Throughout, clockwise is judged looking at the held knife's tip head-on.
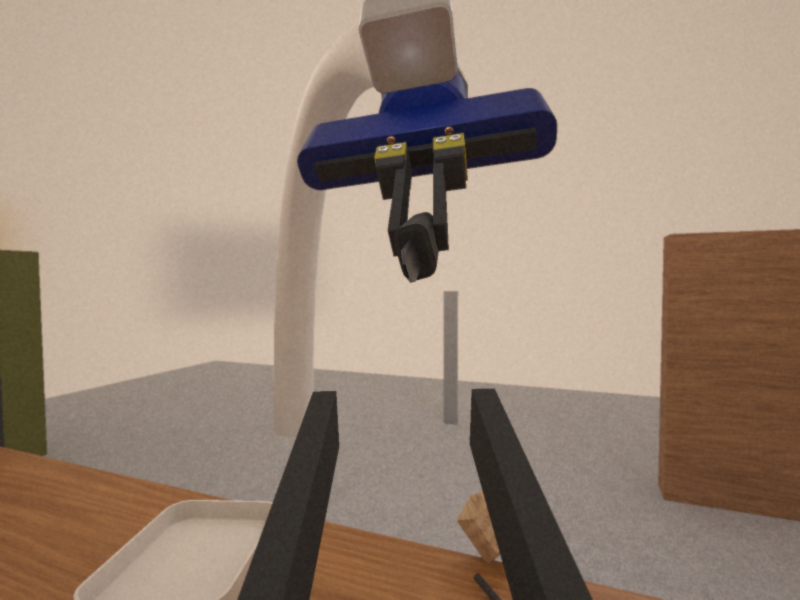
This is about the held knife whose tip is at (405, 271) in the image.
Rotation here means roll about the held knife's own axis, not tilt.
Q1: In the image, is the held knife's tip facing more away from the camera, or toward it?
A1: toward
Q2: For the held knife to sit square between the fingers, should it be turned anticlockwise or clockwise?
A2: clockwise
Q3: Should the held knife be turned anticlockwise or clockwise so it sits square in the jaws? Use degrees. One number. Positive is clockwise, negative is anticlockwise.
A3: 8
